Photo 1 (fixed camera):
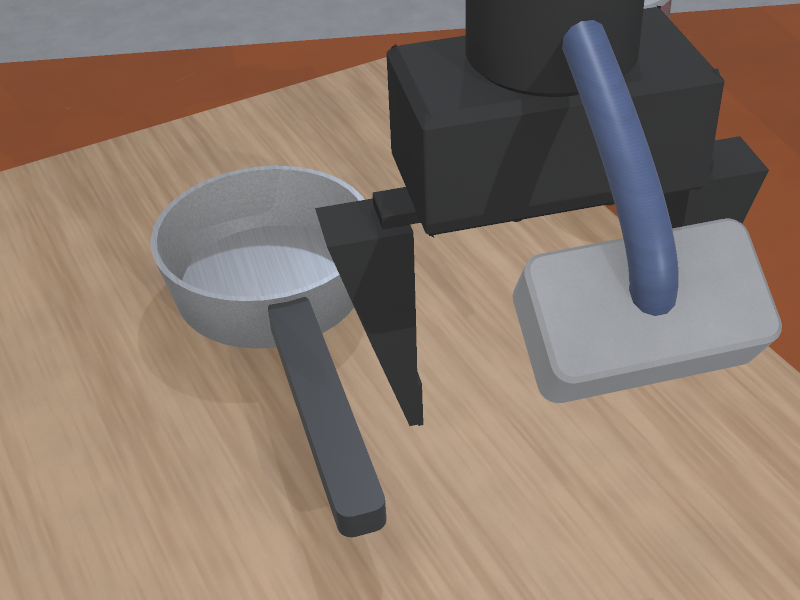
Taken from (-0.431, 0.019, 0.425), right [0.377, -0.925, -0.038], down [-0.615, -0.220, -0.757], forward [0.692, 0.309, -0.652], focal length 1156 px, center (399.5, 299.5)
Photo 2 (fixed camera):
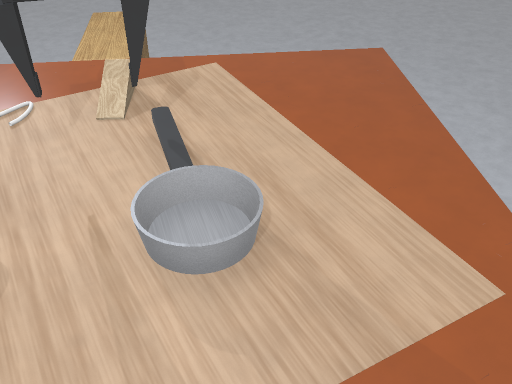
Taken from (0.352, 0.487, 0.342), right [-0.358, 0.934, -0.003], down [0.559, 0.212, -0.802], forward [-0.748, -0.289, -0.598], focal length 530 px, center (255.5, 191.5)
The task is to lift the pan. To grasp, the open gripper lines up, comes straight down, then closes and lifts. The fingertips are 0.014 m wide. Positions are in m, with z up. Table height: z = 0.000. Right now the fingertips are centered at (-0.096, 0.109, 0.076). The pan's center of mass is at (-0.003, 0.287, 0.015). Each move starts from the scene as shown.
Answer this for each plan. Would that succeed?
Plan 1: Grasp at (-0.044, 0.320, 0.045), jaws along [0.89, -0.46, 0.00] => No
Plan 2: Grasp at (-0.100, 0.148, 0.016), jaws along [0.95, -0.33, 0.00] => No
